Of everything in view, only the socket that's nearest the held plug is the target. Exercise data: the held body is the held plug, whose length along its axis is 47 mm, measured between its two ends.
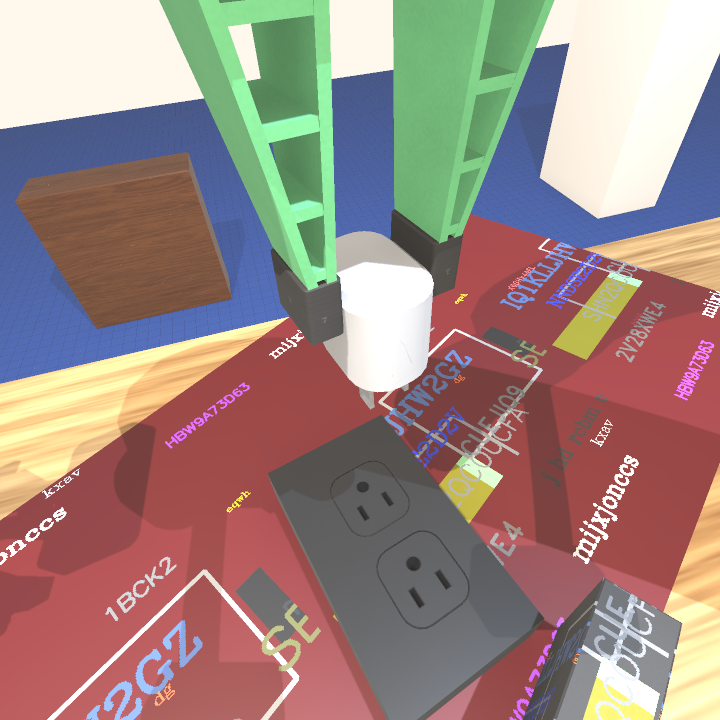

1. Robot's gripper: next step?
Swing the held plug's rear end 3° further from the camera, pivoting on its lower end. Move the held plug 5.9 mm to the left and 2.2 mm further from the camera. Then guide it straight in.
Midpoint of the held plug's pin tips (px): (375, 382)
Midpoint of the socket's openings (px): (369, 496)
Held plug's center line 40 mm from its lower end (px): (369, 285)
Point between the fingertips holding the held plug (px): (368, 295)
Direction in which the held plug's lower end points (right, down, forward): [0.06, 0.66, 0.75]

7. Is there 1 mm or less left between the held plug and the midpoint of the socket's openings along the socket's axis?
No
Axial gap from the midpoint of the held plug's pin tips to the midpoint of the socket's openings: 79.3 mm
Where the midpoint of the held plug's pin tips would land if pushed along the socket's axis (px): (382, 499)
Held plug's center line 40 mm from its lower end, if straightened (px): (369, 281)
